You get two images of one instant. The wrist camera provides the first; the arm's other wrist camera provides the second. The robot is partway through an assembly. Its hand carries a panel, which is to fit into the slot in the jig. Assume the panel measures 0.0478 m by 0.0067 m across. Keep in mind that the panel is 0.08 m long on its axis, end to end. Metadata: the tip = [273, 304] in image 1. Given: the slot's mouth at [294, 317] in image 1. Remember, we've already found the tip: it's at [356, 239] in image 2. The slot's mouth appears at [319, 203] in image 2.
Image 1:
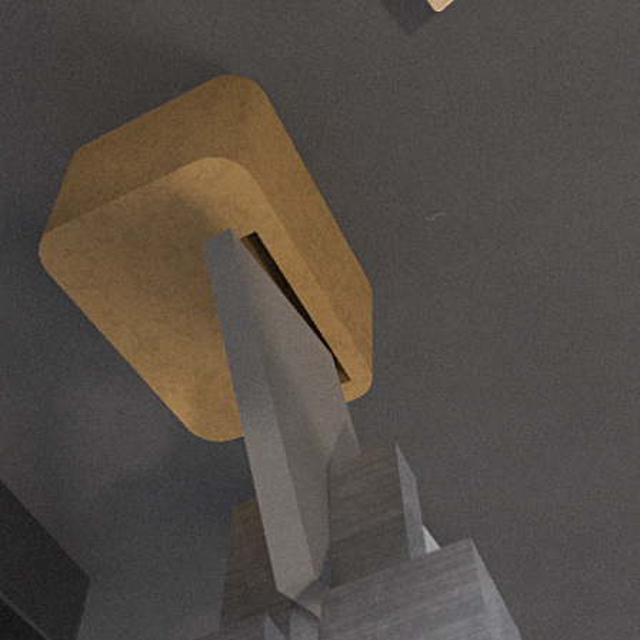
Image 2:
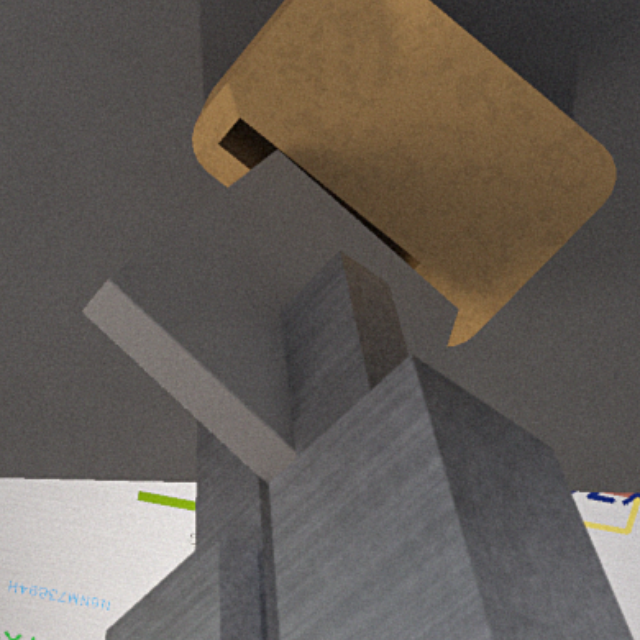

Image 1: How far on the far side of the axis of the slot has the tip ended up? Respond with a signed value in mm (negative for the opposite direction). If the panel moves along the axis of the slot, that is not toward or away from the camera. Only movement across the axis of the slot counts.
-7.8

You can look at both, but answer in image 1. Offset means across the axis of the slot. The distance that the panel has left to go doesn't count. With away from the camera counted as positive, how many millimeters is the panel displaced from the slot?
-7.8 mm

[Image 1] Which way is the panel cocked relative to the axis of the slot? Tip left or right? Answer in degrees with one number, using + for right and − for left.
-15

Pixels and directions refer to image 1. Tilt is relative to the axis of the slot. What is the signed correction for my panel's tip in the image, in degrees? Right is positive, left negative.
15°
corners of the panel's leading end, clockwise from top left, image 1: [202, 243], [229, 226], [331, 354], [307, 366]
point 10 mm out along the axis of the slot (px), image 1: [292, 346]
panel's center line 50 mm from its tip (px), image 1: [321, 486]
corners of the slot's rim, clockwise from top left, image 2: [239, 117], [420, 262], [397, 287], [217, 144]
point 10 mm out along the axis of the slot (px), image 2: [321, 217]
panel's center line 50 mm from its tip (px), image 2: [291, 332]
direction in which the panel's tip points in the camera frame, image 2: [0.36, -0.26, 0.89]
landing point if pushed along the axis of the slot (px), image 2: [354, 231]
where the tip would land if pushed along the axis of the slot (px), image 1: [274, 288]
